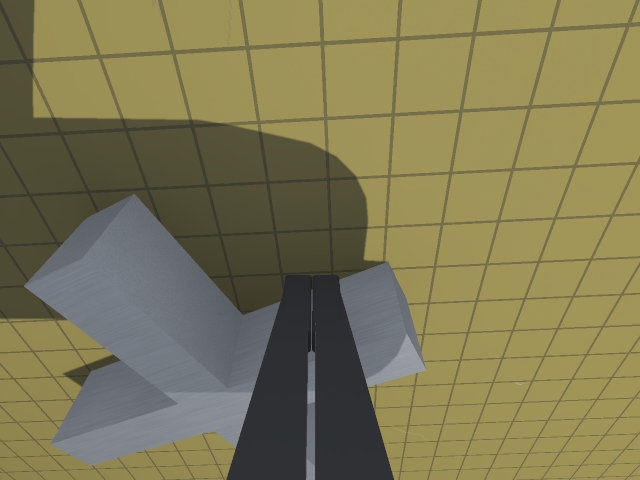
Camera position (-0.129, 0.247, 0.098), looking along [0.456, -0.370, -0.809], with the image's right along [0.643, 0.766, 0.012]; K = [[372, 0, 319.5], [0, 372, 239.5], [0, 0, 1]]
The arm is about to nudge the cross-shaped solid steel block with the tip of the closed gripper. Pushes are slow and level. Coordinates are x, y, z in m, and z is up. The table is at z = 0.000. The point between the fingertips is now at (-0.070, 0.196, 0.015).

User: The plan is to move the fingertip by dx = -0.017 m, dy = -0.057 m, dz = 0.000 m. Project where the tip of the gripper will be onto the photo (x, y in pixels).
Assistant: (150, 337)

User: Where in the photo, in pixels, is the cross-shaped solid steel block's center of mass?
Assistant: (228, 370)

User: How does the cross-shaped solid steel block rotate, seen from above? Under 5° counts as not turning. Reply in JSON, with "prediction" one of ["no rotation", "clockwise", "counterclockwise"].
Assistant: {"prediction": "counterclockwise"}
